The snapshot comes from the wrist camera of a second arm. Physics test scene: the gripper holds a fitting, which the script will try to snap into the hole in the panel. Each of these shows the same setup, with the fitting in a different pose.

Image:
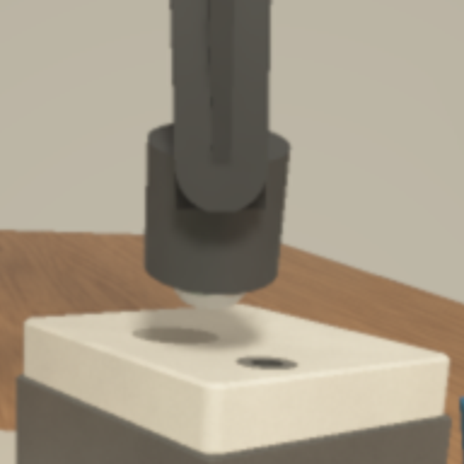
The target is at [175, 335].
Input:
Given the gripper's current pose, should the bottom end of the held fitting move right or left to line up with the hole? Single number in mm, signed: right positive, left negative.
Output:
-6.2

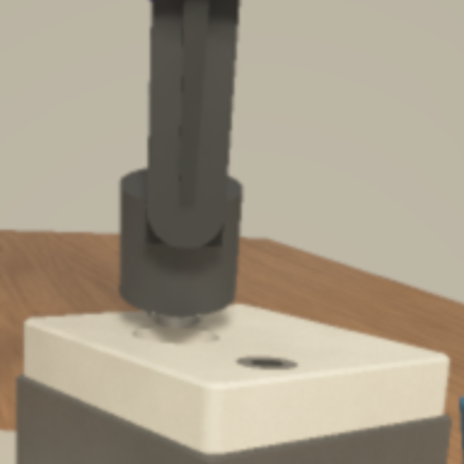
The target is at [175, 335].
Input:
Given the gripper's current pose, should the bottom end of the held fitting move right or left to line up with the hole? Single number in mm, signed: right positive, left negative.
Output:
0.0

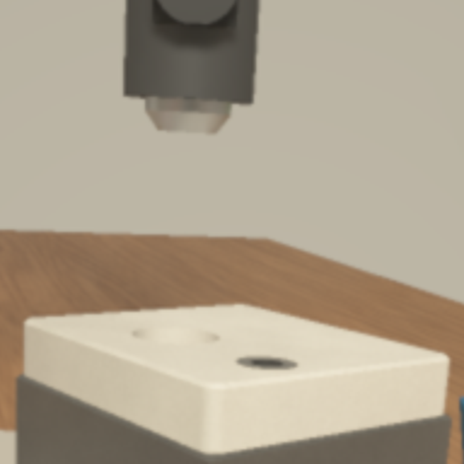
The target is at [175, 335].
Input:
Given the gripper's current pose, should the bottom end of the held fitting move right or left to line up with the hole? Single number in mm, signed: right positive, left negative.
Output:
-0.4

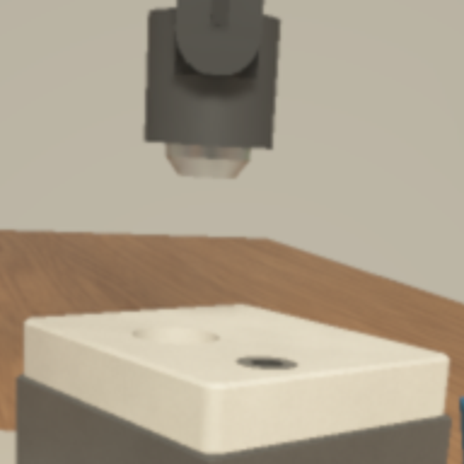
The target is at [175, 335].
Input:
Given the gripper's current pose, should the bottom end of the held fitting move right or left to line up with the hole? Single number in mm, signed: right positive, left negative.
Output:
-4.7

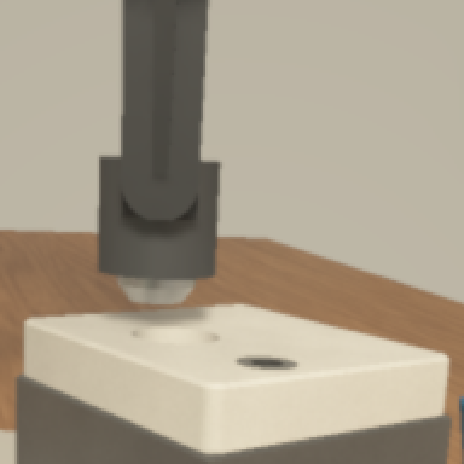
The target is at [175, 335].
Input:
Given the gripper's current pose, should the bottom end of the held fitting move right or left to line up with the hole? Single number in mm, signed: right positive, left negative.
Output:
4.5

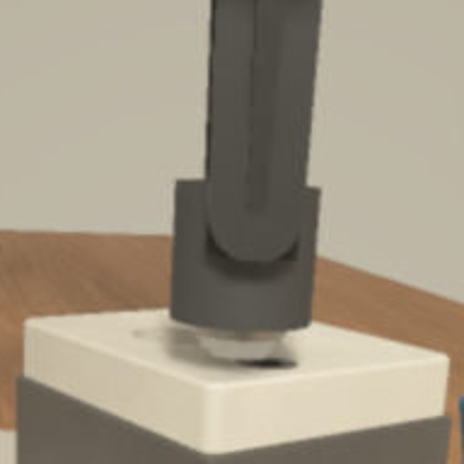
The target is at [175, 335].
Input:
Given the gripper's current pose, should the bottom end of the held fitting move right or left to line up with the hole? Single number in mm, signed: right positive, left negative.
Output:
-12.1
